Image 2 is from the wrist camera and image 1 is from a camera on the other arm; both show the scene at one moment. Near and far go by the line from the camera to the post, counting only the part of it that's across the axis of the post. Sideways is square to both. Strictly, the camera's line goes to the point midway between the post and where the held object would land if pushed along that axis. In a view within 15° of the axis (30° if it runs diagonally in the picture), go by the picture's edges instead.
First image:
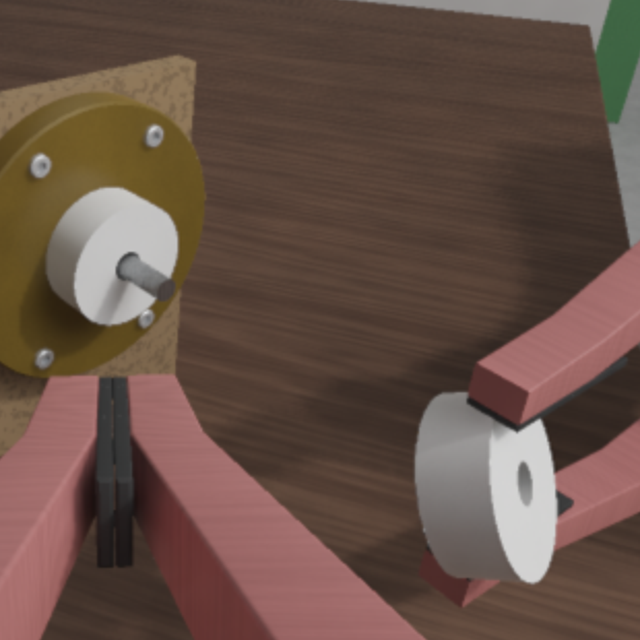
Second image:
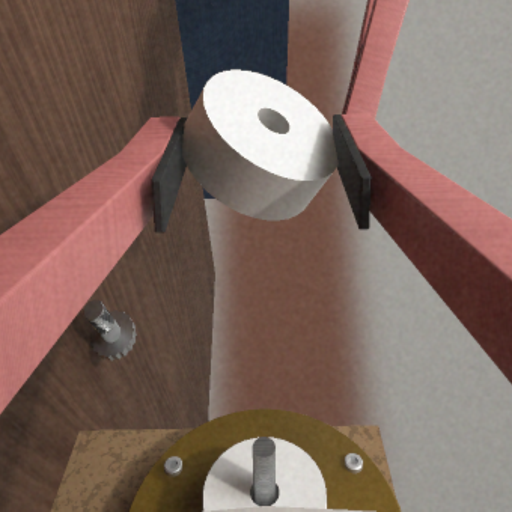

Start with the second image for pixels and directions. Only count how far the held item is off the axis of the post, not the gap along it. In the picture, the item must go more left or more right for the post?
More right
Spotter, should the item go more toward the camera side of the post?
No
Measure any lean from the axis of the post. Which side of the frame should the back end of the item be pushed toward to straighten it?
Left
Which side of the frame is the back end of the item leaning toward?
Right
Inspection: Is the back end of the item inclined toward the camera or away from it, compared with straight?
The back end is inclined 19° toward the camera.
